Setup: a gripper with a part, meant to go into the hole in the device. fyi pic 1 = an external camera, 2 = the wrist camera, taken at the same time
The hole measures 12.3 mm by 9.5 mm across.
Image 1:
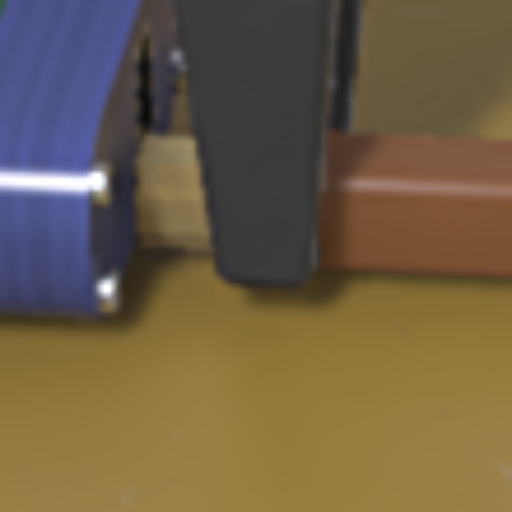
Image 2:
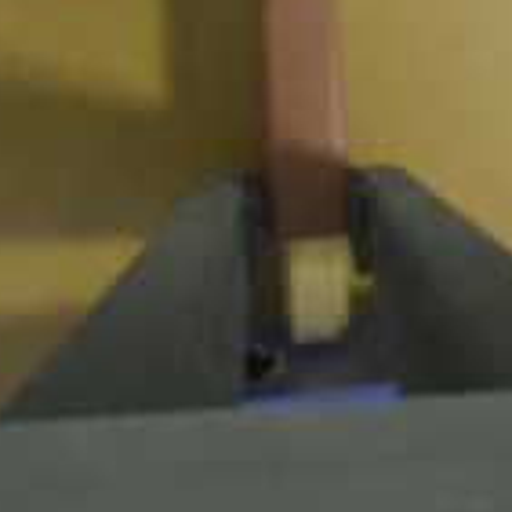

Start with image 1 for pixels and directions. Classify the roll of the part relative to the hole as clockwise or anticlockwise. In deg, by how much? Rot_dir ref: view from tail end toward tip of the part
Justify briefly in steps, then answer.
Across its tip, its midline runs from (140, 149) to (145, 231)
Matched to the hole, that would run from (140, 150) to (146, 230)
So it's rolled about 1° clockwise
Answer: 1° clockwise

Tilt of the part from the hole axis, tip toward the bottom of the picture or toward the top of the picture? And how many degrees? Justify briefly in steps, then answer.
Tip at (143, 190)
30 mm back along its center line: (386, 202)
If it were straight, that would be at (386, 202)
The difference has a component of 0.0 px toward the bottom of the picture
At about 8.34 px/mm, that's 0.0 / 8.34 = 0.0 mm
Its tail end leans asin(0.0 / 30) = 0° that way
Answer: 0°

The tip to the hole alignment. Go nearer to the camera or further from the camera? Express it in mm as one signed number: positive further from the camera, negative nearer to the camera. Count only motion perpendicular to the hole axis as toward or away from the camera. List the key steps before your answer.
Image 1: tip at (143, 190), hole at (145, 86)
Image 2: tip at (310, 327), hole at (237, 366)
Let g be the gap along the axis, d the offset away from image 1's camera, and s the offset downward in image 1
s ≈ 12.6 mm
In image 1 it looks 0.3 mm out along the axis: 0.98 g + 0.18 d = 0.3
In image 2 it looks 11.5 mm across the axis (right is positive): -0.88 d + 0.47 s = 11.5
Solving: g = 1.5 mm, d = -6.3 mm
Answer: +6.3
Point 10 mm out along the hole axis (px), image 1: (225, 90)
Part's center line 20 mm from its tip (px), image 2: (303, 194)
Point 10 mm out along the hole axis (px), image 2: (233, 295)
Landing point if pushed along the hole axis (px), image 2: (311, 337)
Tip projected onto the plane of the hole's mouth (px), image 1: (131, 190)
